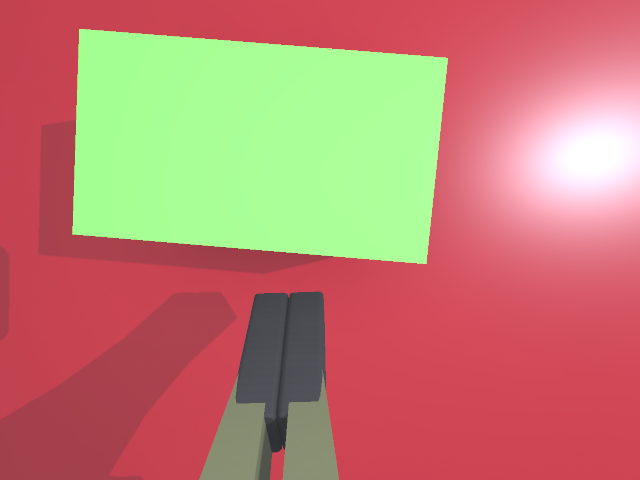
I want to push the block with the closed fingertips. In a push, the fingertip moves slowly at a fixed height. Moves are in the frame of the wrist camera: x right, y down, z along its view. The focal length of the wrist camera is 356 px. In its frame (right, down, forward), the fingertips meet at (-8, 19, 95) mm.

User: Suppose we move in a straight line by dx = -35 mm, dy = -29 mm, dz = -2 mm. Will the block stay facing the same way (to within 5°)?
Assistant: No
